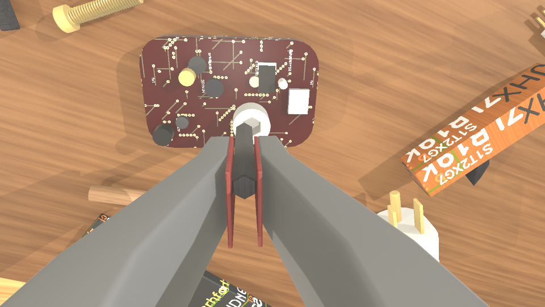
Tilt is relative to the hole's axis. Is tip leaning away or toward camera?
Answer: away
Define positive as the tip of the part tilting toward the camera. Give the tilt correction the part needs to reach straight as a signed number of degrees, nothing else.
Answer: 5.2
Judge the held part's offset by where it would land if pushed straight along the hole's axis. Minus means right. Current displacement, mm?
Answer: 3 mm
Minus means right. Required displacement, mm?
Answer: -3 mm
